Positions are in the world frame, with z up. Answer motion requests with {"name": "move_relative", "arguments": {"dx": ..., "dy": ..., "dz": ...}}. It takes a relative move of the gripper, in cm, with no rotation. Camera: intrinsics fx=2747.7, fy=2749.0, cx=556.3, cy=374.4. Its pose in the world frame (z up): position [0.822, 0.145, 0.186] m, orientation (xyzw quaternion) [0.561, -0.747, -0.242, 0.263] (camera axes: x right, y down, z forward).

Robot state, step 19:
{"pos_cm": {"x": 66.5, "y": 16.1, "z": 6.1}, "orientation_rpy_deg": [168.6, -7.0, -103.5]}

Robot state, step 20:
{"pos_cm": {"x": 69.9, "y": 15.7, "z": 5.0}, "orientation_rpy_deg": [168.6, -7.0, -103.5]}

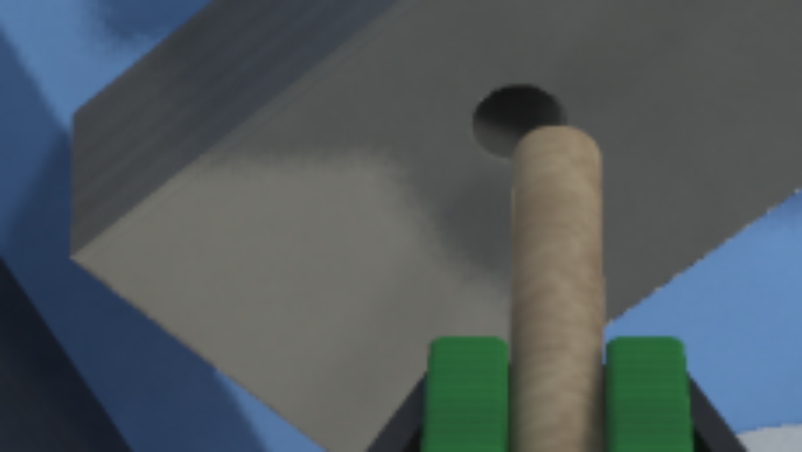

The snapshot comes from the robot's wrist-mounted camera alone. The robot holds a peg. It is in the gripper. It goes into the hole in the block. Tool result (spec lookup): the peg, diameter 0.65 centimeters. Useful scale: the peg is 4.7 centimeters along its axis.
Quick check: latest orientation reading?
[168.6, -7.0, -103.5]
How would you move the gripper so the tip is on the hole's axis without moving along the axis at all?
{"name": "move_relative", "arguments": {"dx": 0.0, "dy": 0.2, "dz": 0.0}}
